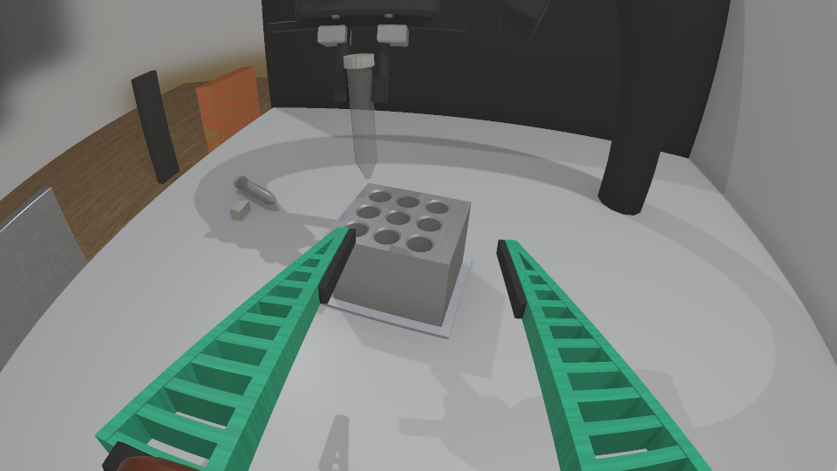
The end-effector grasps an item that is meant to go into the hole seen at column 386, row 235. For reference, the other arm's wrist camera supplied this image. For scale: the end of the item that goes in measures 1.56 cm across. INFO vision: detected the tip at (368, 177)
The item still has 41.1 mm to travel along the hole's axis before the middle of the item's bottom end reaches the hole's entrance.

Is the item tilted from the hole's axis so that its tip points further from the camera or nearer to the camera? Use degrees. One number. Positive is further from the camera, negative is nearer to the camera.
-3
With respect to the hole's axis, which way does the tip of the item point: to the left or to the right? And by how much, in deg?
3° right
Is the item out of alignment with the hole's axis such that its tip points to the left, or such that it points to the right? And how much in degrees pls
3° right
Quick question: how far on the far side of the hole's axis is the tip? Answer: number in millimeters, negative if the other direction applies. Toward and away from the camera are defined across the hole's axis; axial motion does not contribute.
15
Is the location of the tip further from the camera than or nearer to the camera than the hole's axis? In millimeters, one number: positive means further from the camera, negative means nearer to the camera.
15
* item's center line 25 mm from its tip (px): (365, 145)
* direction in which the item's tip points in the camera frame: [0.02, 0.82, 0.57]
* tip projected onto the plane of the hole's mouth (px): (370, 224)
